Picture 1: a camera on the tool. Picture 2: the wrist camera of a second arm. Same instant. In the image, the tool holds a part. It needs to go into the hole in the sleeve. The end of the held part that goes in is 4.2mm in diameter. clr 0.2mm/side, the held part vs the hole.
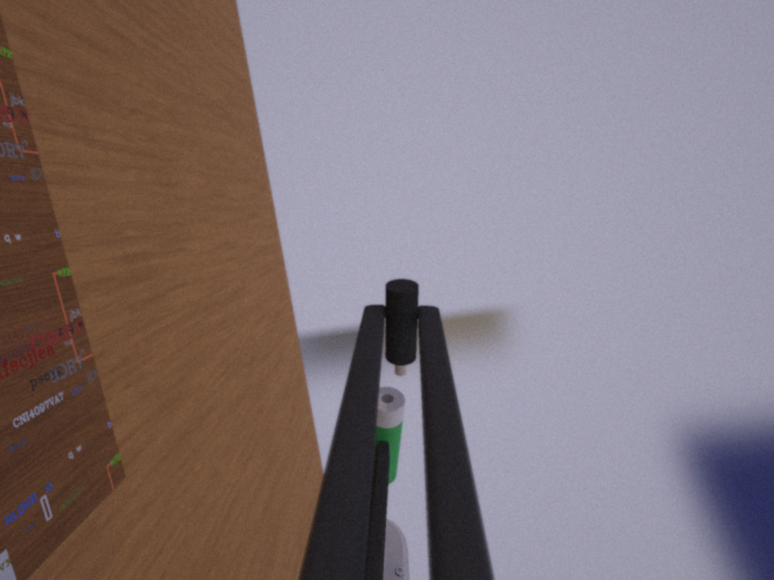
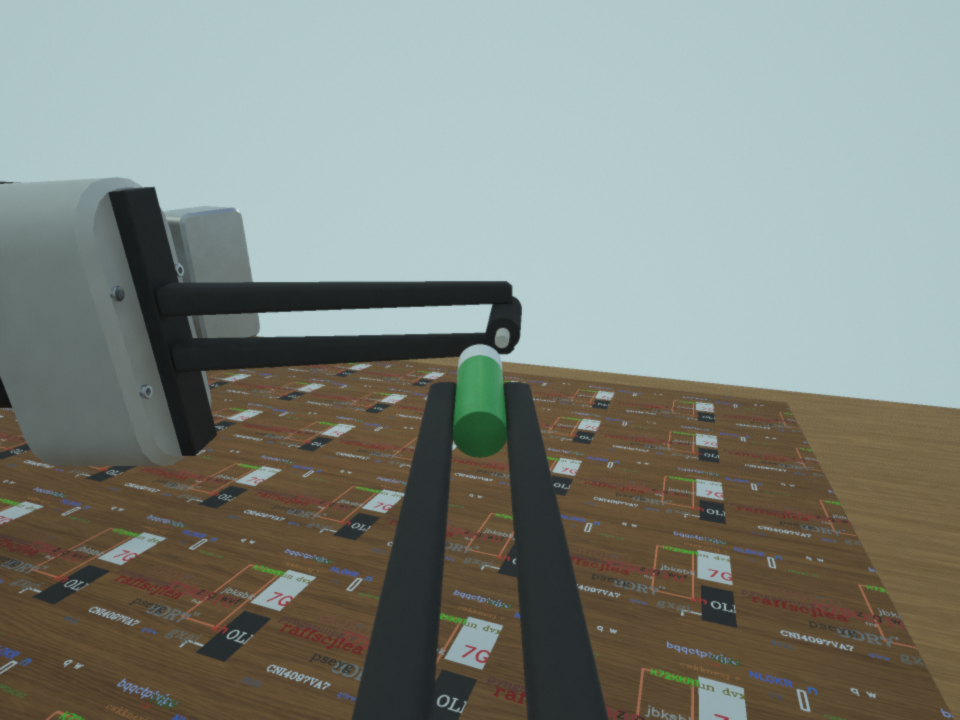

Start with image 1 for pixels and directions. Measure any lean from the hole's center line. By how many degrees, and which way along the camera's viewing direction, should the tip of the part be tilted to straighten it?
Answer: 5° away from the camera
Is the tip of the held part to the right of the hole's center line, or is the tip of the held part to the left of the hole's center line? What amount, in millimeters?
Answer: right, 4 mm
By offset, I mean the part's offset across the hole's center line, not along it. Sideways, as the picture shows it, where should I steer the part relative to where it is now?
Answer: Further left
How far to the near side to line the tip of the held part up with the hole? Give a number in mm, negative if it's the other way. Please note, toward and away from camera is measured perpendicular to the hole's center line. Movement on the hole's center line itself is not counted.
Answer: 7
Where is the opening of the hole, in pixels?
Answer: (387, 398)
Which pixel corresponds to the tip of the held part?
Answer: (400, 372)
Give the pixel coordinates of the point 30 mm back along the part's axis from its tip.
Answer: (401, 295)
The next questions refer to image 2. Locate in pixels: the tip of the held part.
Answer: (501, 341)
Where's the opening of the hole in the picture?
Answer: (480, 363)
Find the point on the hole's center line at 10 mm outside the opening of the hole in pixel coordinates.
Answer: (480, 349)
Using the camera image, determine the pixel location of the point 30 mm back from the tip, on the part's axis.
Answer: (506, 312)
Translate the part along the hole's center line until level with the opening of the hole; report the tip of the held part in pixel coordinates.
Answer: (502, 350)
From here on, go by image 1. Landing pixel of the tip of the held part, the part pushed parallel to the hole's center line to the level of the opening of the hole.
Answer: (399, 386)
